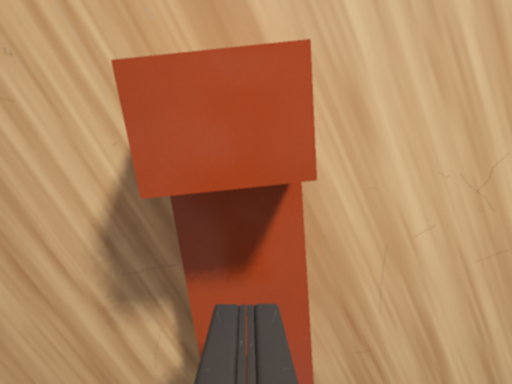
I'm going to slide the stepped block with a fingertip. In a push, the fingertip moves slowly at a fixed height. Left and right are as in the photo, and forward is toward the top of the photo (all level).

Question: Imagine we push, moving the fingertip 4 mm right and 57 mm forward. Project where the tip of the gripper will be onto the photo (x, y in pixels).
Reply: (260, 138)

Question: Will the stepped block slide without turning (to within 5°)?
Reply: Yes
